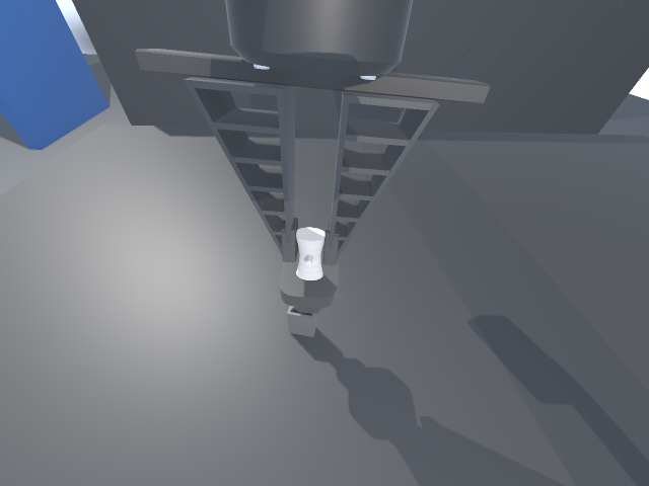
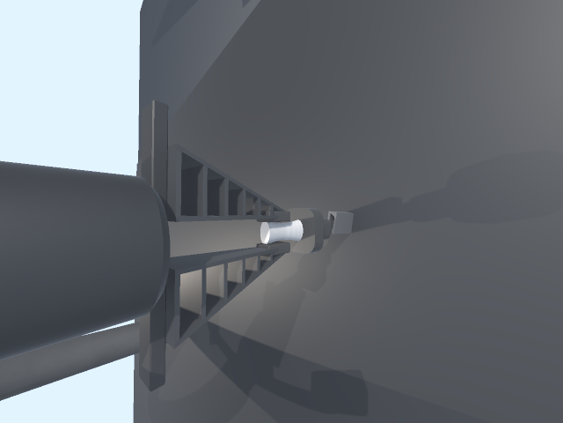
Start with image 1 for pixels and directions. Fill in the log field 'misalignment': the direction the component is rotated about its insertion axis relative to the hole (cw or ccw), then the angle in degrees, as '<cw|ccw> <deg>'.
ccw 8
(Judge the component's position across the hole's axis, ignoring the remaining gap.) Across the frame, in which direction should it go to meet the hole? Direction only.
left
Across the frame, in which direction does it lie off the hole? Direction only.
right
